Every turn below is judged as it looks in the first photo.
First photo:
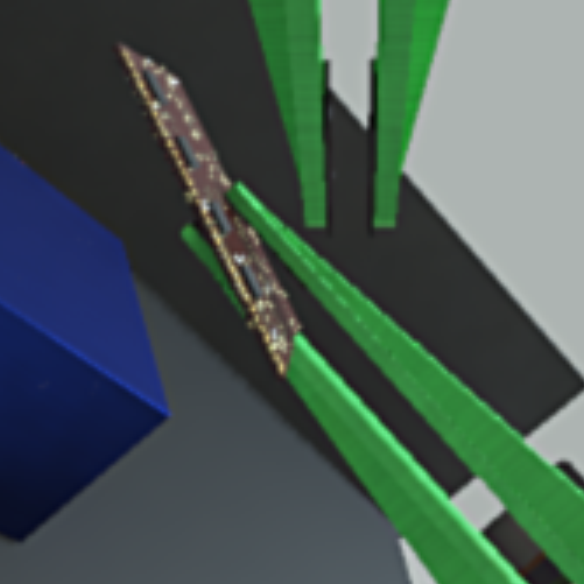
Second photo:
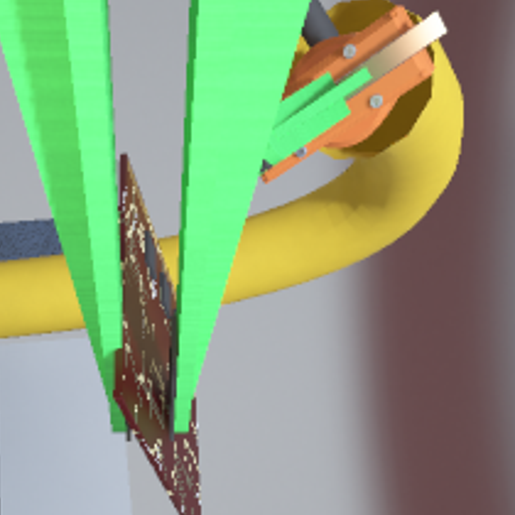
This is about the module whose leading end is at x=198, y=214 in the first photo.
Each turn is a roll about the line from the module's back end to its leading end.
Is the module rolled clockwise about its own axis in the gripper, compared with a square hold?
Yes
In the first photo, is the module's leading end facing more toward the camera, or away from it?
Toward
